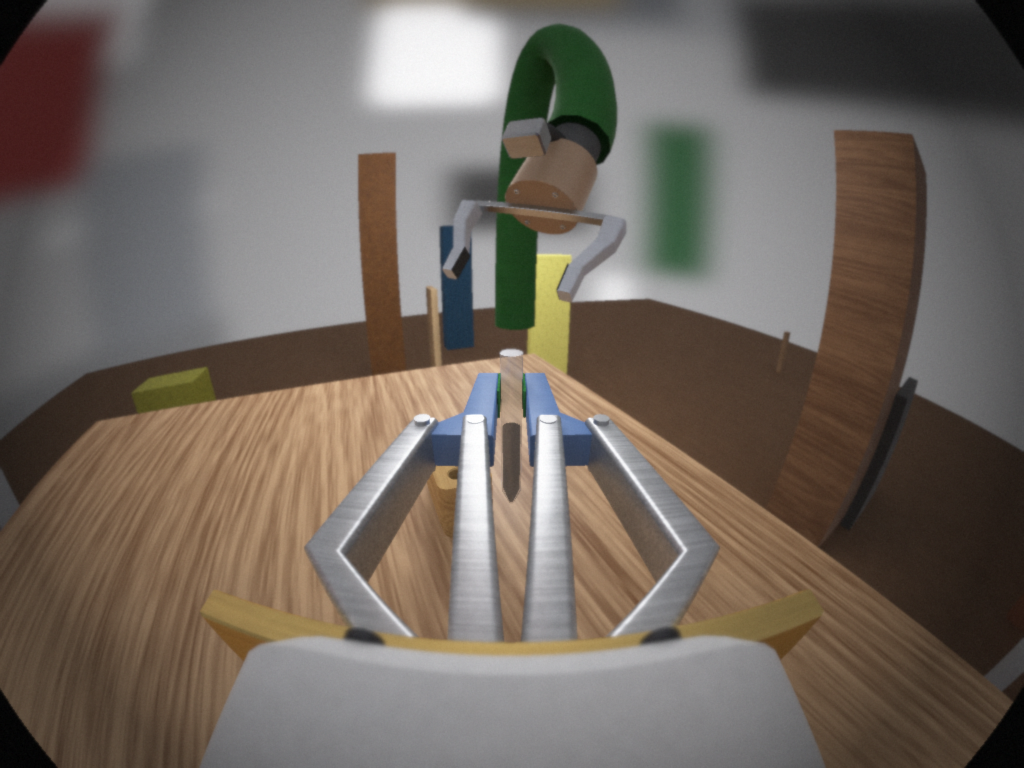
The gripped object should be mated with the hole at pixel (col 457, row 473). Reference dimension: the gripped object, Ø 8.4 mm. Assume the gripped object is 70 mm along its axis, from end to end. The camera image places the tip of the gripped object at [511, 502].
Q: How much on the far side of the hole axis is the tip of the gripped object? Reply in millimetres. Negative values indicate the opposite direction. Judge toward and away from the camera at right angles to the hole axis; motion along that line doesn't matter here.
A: -26.9
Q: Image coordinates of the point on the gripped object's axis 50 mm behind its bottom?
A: [511, 401]
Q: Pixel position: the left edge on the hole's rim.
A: [448, 473]
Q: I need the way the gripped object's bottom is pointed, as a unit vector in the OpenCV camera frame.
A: [0.00, 0.93, 0.37]
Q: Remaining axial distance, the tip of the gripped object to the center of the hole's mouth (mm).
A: 2.3 mm
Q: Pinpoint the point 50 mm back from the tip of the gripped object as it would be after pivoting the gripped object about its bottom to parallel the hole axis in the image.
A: [511, 401]
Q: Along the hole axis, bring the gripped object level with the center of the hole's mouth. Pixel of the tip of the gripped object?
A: [511, 505]
